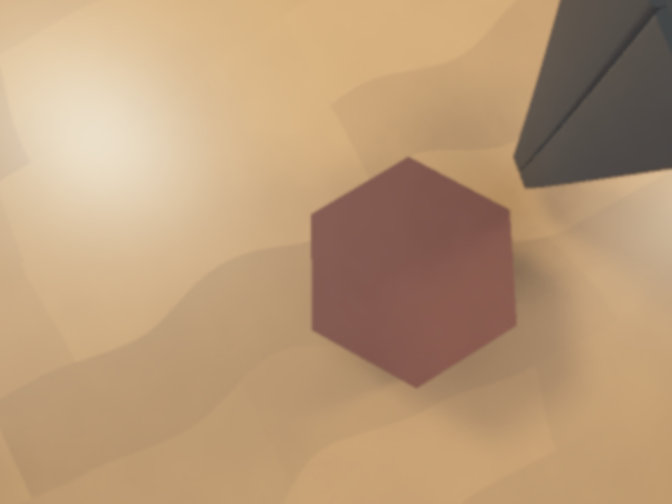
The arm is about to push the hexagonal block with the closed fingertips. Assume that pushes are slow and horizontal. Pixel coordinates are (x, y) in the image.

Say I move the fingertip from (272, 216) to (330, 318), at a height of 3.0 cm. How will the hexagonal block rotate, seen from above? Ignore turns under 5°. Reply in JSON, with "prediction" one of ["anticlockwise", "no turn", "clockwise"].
{"prediction": "anticlockwise"}
